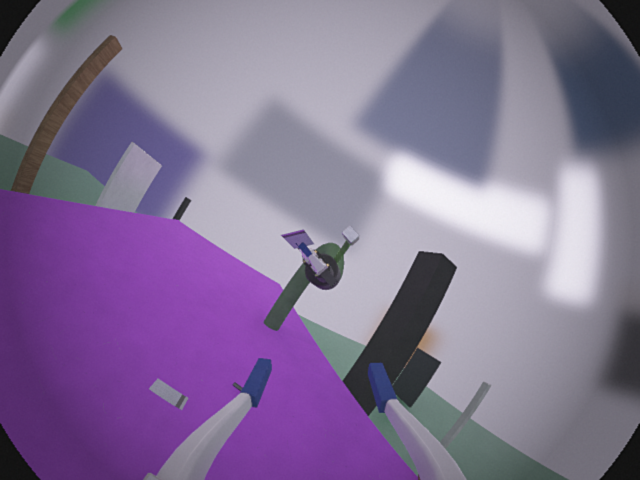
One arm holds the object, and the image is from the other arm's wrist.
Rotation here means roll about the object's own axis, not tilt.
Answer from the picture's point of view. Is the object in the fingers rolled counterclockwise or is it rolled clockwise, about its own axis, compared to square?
Clockwise
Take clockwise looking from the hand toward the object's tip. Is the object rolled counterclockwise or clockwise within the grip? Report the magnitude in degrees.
Counterclockwise, 31 degrees
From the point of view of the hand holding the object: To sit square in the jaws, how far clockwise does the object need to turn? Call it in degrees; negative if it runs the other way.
31
